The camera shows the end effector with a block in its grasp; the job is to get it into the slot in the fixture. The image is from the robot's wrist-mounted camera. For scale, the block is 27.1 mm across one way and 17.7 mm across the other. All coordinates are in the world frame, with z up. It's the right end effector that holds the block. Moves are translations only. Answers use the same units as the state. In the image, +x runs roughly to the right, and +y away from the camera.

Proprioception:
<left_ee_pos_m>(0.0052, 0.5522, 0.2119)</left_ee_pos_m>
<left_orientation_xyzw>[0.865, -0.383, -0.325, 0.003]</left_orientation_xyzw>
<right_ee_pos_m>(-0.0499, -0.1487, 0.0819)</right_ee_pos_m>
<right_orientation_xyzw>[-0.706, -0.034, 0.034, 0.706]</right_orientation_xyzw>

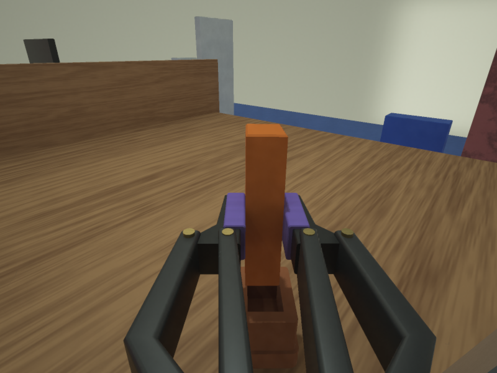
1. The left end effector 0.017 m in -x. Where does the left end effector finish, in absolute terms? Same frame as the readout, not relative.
(-0.0118, 0.5522, 0.2119)
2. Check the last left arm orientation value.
[0.865, -0.383, -0.325, 0.003]
